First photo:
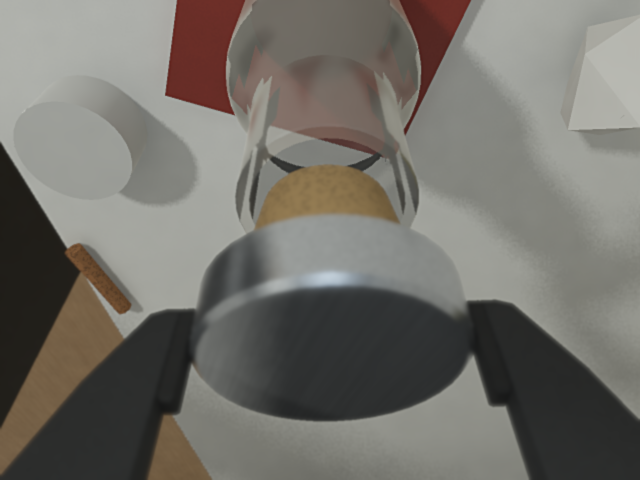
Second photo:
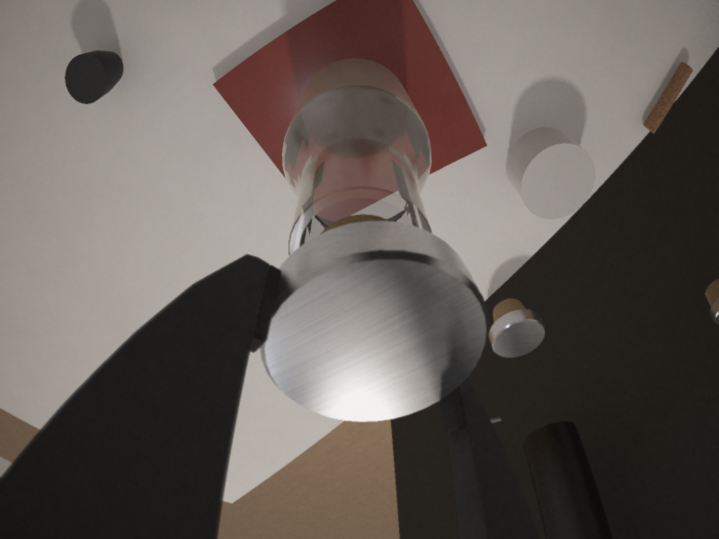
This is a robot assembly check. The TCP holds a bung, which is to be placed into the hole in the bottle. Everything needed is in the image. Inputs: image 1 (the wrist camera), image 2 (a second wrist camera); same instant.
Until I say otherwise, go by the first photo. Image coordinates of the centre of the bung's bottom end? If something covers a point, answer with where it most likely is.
(326, 214)
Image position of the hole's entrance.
(327, 207)
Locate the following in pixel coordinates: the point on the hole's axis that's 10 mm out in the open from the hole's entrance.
(328, 241)
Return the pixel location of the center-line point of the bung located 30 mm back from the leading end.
(332, 359)
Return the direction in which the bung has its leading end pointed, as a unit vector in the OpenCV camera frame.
[-0.02, -0.74, 0.68]
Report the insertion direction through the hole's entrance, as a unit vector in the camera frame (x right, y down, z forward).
[-0.01, -0.65, 0.76]
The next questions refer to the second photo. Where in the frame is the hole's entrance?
(361, 253)
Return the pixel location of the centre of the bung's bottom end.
(361, 260)
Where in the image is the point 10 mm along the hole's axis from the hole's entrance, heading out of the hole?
(362, 279)
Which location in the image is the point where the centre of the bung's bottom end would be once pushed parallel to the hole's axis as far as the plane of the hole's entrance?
(361, 254)
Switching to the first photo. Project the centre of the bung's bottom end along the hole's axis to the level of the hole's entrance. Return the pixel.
(326, 206)
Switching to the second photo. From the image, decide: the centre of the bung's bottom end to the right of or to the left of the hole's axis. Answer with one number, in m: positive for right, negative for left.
0.0000
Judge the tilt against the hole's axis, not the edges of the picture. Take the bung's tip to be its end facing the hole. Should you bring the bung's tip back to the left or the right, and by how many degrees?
The right, 4°
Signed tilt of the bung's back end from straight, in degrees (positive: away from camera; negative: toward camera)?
-5°
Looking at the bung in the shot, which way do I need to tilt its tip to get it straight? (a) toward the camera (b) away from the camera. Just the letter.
a
